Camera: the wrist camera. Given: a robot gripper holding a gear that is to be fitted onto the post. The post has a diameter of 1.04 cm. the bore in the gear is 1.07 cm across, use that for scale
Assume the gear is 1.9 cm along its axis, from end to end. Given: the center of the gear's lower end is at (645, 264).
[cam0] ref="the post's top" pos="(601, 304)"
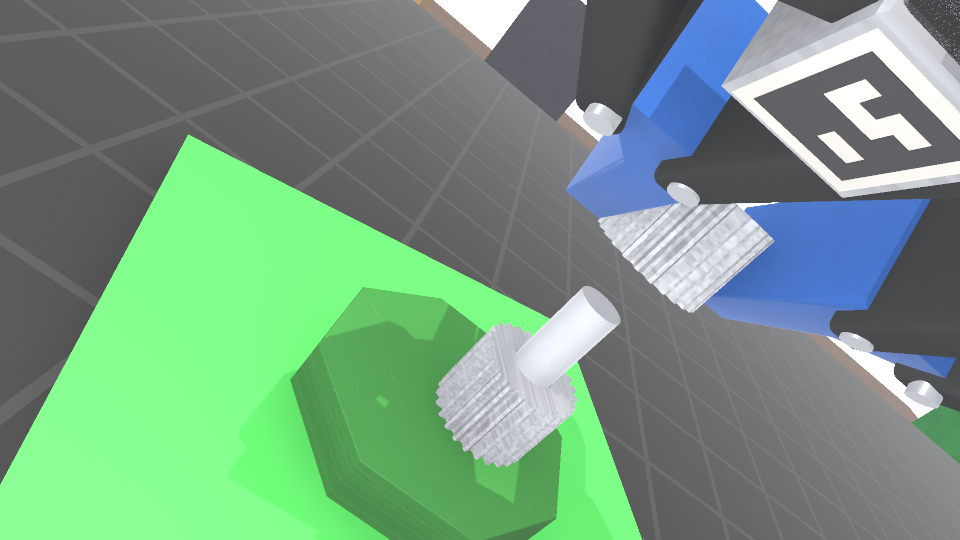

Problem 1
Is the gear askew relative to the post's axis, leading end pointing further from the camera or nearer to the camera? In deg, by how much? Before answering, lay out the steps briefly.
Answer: Leading end at (645, 264)
10 mm back along its center line: (684, 227)
If it were straight, that would be at (683, 228)
The difference has a component of 0.9 px further from the camera
At about 0.89 px/mm, that's 0.9 / 0.89 = 1.0 mm
Its tail end leans asin(1.0 / 10) = 6° that way, so its leading end points nearer to the camera
Answer: nearer, 6°

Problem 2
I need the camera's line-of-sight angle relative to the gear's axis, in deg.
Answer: 82°

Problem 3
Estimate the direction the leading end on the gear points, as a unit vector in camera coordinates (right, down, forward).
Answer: [-0.65, 0.69, 0.33]

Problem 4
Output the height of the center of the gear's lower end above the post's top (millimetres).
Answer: 12.3 mm

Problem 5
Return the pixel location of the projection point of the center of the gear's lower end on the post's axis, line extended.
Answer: (645, 264)

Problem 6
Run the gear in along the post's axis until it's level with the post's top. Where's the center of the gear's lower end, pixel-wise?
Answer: (601, 304)
